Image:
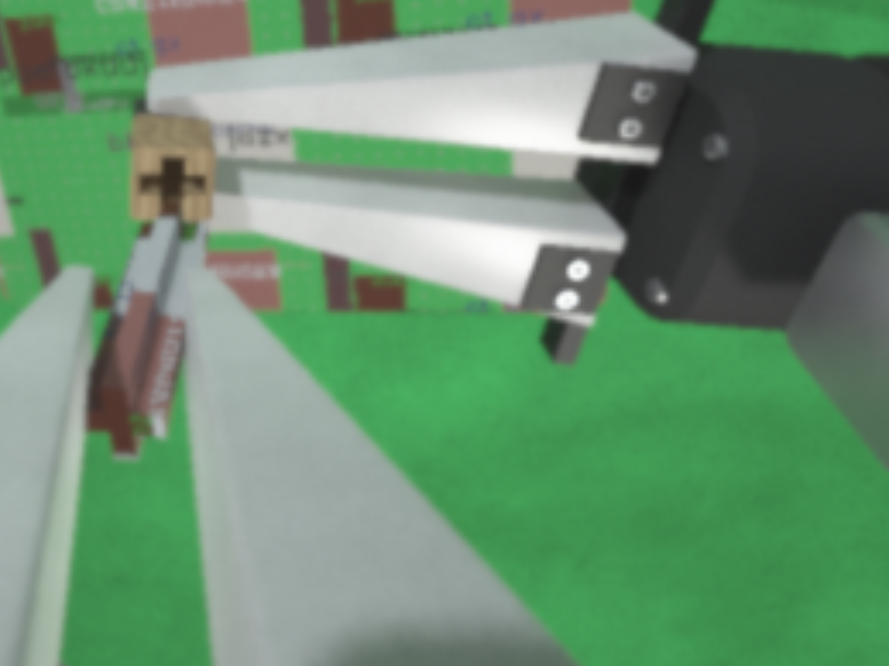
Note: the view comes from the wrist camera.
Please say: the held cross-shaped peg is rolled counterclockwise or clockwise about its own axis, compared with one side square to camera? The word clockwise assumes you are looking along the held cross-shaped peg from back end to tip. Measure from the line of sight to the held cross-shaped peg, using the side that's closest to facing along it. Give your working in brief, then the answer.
Across its tip, its midline runs from [143, 229] to [208, 230]
Square to the camera, that would run from [143, 220] to [207, 239]
So it's rolled about 20° counterclockwise
Answer: counterclockwise

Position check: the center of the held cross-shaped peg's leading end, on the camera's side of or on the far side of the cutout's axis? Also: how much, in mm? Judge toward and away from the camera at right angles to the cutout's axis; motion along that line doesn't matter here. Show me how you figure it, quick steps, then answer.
Tip at [175, 230], cutout at [172, 185]
Gap along the axis ≈ 20.4 mm
Pushed straight in, it lands at [172, 169]
Its miss has a component of 15.3 px towards the camera
Scale that way ≈ 4.44 px/mm
Offset = 15.3 / 4.44 = 3.4 mm
Answer: camera's side, 3.4 mm

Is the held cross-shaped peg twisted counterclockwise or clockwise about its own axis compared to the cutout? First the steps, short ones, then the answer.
Across its tip, its midline runs from [143, 229] to [208, 230]
Matched to the cutout, that would run from [143, 225] to [208, 234]
So it's rolled about 8° counterclockwise
Answer: counterclockwise

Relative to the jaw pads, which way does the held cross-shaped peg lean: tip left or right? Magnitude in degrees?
right, 11 degrees

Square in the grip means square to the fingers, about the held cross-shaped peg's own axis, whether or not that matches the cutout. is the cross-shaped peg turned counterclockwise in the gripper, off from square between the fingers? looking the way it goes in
yes

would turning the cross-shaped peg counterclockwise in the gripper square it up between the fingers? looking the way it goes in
no

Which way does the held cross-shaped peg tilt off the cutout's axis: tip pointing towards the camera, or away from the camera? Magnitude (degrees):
away, 2 degrees

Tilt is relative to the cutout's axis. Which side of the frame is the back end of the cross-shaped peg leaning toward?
Left

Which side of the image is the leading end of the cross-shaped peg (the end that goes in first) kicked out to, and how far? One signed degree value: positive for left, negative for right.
-11°

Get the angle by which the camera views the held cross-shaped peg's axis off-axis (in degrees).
34 degrees

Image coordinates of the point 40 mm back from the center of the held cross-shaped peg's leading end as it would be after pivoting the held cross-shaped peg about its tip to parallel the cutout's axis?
[186, 408]
